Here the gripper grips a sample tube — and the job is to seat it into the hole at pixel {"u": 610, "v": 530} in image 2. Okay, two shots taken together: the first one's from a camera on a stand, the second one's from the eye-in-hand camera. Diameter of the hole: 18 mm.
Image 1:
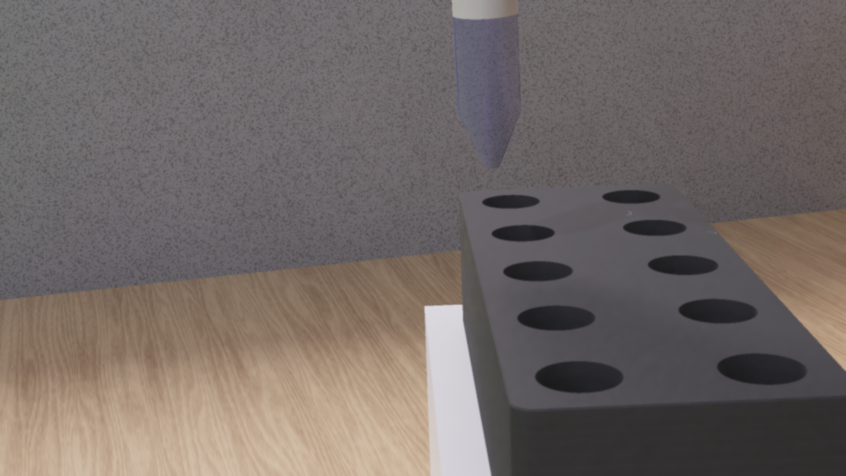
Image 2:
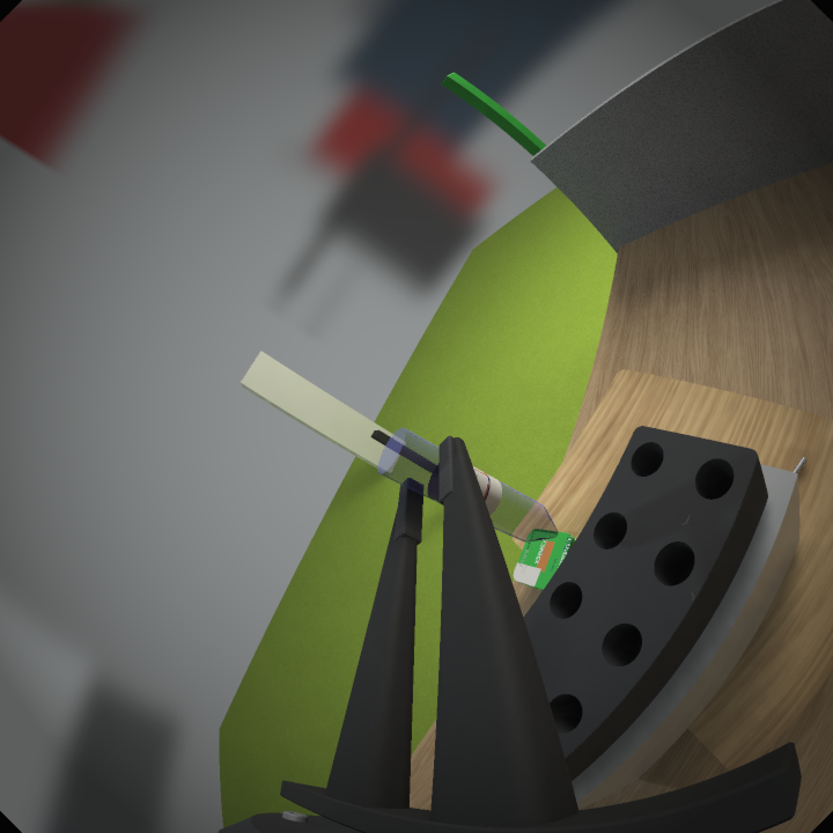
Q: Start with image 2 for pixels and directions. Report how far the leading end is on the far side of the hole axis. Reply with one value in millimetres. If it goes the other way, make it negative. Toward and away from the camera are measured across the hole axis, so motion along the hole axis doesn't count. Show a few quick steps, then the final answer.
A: Image 2: leading end at x=554, y=533, hole at x=610, y=530
Image 1: leading end at x=491, y=166, hole at x=523, y=233
Let g be the gap along the axis, d the offset away from image 2's camera, and s the offset downward in image 2
s ≈ 14.2 mm
In image 2 it looks 19.5 mm out along the axis: 0.57 g + 0.82 d - 0.06 s = 19.5
In image 1 it looks 18.1 mm out along the axis: 0.96 g - 0.02 d - 0.26 s = 18.1
Solving: g = 22.9 mm, d = 8.9 mm
Final answer: 8.9
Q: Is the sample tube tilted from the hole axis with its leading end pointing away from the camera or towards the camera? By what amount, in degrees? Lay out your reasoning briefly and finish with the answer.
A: Leading end at x=554, y=533
50 mm back along its center line: x=467, y=490
If it were straight, that would be at x=472, y=486
The difference has a component of 1.8 px away from the camera
At about 1.52 px/mm, that's 1.8 / 1.52 = 1.2 mm
Its rear end leans asin(1.2 / 50) = 1° that way, so its leading end points towards the camera
Final answer: towards, 1°
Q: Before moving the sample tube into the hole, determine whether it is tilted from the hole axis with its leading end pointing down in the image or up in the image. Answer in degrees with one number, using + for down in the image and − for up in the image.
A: -3
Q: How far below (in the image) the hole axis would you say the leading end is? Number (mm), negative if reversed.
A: 14.2
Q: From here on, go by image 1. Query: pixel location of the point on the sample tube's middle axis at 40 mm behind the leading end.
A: x=485, y=18
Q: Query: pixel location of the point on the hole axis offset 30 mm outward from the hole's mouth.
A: x=521, y=129
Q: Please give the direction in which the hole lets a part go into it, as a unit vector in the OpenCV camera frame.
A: [0.03, 0.96, 0.26]
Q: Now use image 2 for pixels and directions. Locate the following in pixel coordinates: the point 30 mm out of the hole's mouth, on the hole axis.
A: x=576, y=507
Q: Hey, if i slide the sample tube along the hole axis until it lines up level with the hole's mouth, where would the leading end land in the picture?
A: x=580, y=548
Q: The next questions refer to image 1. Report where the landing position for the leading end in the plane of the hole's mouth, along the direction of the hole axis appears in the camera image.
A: x=493, y=247
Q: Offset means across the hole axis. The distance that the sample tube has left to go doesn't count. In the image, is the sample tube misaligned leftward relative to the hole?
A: Yes
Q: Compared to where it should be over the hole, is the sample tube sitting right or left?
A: left
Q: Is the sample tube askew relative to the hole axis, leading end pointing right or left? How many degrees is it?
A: right, 1°
